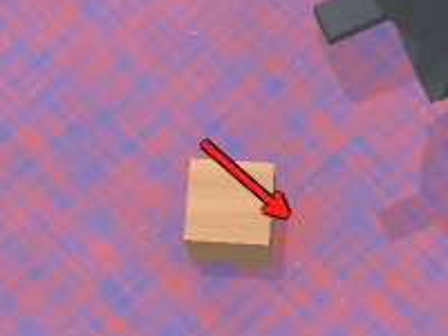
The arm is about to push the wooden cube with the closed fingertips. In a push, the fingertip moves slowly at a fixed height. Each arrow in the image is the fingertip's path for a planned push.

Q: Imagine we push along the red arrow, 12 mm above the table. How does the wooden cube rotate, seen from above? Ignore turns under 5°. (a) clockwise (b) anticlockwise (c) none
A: a
